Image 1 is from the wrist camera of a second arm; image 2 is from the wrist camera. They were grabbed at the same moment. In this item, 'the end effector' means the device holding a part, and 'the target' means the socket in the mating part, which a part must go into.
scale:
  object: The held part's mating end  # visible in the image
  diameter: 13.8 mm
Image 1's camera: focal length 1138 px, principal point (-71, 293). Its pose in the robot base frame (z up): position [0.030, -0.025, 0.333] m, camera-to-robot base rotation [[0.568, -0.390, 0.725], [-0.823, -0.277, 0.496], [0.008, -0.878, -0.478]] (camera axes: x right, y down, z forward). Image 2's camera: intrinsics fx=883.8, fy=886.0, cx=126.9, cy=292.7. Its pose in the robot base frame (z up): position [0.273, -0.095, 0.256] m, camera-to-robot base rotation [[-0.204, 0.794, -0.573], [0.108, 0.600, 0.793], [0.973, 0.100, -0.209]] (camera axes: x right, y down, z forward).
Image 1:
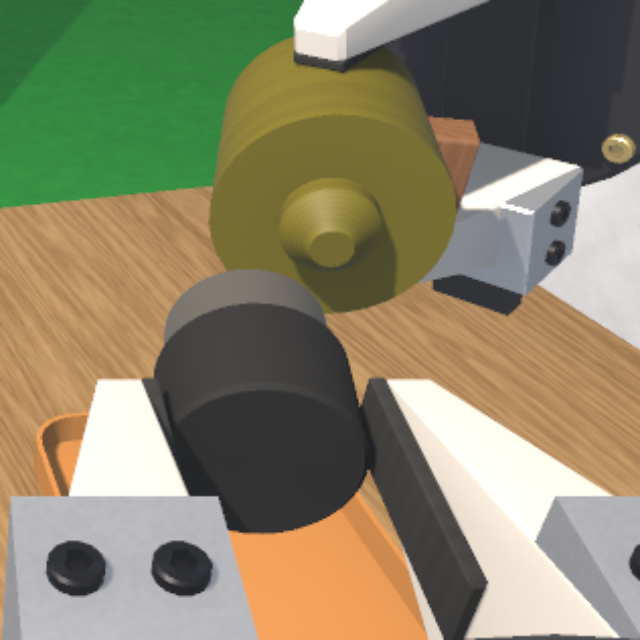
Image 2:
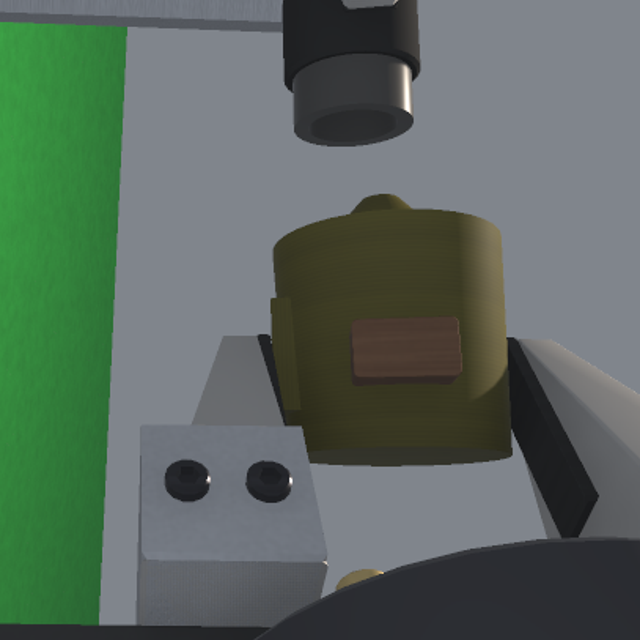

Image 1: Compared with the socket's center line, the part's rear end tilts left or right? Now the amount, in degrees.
Right, 5°

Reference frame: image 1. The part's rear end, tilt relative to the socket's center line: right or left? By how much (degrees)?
Right, 5°

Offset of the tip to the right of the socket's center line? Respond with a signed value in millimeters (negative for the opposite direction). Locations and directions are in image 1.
13

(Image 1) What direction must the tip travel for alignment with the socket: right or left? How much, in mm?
Left, 13 mm

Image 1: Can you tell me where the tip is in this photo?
(331, 249)

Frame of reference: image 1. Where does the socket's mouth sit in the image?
(244, 333)

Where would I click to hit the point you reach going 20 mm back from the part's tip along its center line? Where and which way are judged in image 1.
(324, 176)

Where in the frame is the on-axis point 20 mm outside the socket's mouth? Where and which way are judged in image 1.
(233, 248)

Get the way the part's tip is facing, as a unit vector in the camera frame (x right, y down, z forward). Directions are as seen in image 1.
[-0.23, 0.58, -0.78]

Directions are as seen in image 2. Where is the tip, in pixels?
(380, 201)

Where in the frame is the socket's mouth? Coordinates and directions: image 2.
(352, 126)

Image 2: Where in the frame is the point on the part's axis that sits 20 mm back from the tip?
(388, 327)

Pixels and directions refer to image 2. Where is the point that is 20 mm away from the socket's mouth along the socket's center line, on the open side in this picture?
(357, 239)

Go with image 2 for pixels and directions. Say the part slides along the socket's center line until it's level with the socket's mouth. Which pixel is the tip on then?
(375, 96)

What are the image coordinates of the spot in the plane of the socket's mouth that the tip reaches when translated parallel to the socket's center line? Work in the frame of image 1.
(350, 324)

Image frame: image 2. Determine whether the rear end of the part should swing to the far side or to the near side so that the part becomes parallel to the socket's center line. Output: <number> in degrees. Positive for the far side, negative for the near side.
5

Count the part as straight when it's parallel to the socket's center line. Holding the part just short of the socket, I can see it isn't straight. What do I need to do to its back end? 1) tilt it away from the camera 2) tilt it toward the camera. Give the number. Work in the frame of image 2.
1
